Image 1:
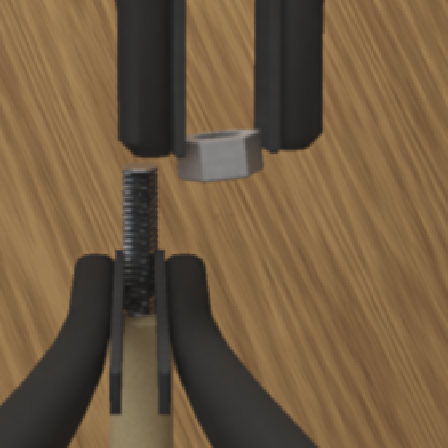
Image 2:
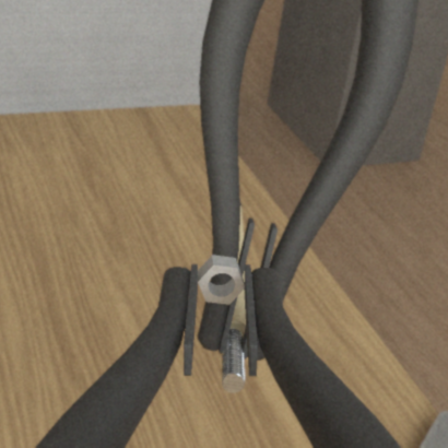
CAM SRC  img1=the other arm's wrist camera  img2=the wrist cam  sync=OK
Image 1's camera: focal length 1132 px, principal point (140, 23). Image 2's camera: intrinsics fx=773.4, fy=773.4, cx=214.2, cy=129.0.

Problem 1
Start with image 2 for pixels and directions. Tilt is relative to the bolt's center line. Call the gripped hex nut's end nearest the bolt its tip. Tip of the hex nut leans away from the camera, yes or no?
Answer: No
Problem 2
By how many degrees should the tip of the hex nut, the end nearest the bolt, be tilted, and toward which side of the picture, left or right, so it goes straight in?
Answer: 5° to the right
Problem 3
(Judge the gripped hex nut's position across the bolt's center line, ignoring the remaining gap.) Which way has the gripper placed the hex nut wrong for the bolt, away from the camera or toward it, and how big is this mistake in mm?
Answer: Toward the camera, 32.5 mm.
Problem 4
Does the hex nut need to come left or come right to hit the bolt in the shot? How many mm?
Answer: Right, 3.0 mm
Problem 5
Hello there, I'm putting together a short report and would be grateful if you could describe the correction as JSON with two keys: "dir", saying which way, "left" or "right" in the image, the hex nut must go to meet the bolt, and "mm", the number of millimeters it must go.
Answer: {"dir": "right", "mm": 3.0}
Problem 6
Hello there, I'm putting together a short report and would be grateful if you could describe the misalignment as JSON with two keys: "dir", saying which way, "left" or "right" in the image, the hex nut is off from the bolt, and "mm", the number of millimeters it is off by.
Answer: {"dir": "left", "mm": 3.0}
